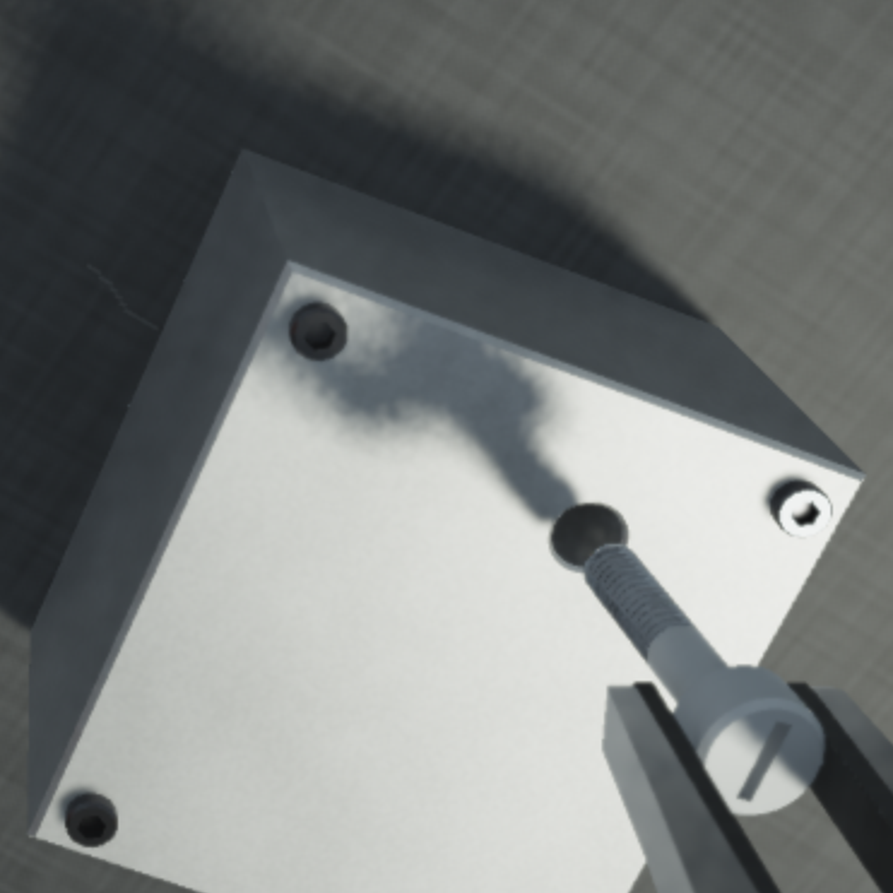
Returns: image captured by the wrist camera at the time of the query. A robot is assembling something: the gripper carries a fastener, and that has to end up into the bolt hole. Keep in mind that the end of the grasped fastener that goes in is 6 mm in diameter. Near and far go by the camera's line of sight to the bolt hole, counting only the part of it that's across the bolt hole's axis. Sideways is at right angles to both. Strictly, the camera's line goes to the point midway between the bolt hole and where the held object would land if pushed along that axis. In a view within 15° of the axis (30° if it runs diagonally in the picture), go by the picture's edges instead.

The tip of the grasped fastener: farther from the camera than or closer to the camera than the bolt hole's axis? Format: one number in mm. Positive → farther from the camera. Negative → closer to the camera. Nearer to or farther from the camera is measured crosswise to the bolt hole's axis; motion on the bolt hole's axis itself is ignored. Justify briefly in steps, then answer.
Tip at [610, 568], bolt hole at [588, 537]
Gap along the axis ≈ 6.4 mm
Pushed straight in, it lands at [588, 533]
Its miss has a component of 3.5 px closer to the camera
Scale that way ≈ 8.5 px/mm
Offset = 3.5 / 8.5 = 0.4 mm
So: -0.4
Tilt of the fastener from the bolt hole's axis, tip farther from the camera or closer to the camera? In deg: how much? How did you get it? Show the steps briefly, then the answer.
If it were straight, the fastener would be seen about 37° from end-on
It's seen about 41° from end-on
Its rear end leans 41 - 37 = 4° farther from the camera, so its tip points closer to the camera
So: 4 deg closer
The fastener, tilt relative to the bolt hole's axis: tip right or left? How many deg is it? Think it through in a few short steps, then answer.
Tip at [610, 568]
20 mm back along its center line: [711, 696]
If it were straight, that would be at [689, 695]
The difference has a component of 18.7 px right
At about 11.43 px/mm, that's 18.7 / 11.43 = 1.6 mm
Its rear end leans asin(1.6 / 20) = 5° that way, so its tip points left
So: 5 deg left
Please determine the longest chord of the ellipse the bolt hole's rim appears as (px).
72
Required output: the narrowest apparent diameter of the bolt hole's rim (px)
62
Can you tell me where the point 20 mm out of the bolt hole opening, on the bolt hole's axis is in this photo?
[661, 655]
